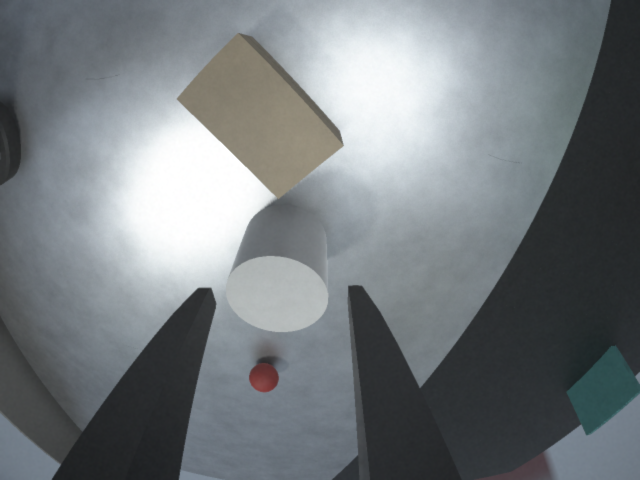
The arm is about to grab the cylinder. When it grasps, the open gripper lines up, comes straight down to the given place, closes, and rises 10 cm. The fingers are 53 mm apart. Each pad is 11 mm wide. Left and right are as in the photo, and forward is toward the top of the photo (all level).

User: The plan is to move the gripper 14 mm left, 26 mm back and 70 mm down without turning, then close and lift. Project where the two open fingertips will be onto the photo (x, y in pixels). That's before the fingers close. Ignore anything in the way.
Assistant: (230, 250) and (315, 248)

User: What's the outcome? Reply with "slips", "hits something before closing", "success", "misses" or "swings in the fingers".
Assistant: slips
